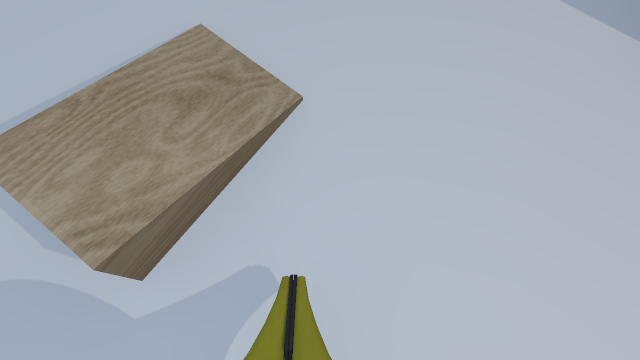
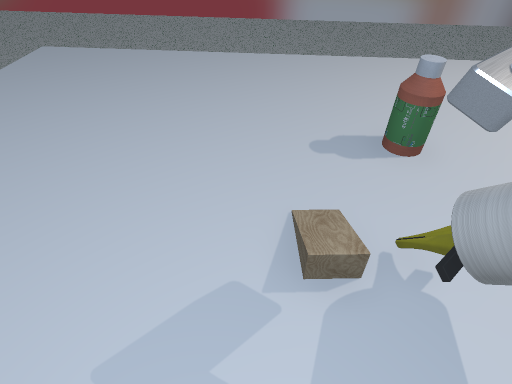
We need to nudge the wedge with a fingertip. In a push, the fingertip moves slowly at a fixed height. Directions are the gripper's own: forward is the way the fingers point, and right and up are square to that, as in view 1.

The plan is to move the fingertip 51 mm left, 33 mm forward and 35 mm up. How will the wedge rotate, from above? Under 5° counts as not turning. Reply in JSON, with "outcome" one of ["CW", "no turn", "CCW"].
{"outcome": "CCW"}
